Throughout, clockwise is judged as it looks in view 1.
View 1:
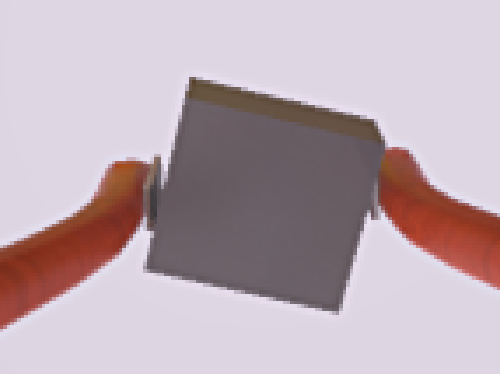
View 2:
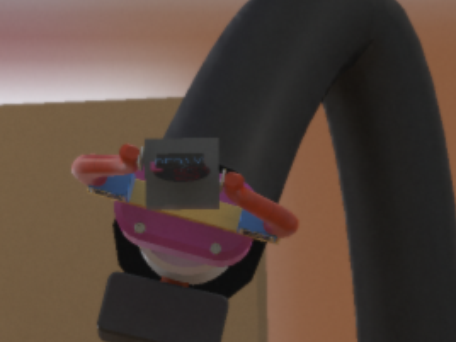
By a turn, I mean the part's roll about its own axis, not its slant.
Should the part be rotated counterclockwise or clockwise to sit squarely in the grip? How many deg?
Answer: 16 deg counterclockwise

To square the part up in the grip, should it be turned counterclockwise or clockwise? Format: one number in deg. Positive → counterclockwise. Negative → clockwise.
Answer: 16
